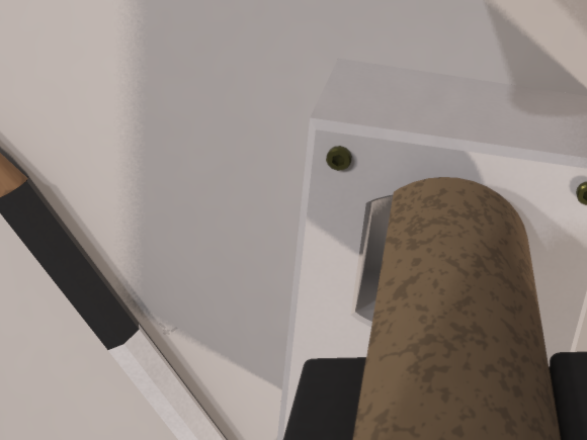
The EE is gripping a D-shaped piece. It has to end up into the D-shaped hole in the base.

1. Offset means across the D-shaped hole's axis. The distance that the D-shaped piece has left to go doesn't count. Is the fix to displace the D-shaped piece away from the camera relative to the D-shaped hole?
Yes
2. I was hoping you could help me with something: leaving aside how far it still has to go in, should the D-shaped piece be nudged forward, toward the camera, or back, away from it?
back
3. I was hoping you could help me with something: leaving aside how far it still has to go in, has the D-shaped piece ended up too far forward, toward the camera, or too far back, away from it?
forward
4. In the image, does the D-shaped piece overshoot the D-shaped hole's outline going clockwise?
No.
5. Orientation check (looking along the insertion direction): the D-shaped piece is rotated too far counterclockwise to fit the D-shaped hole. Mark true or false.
True
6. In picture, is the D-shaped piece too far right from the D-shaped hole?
Yes
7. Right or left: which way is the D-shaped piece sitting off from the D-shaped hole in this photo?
right
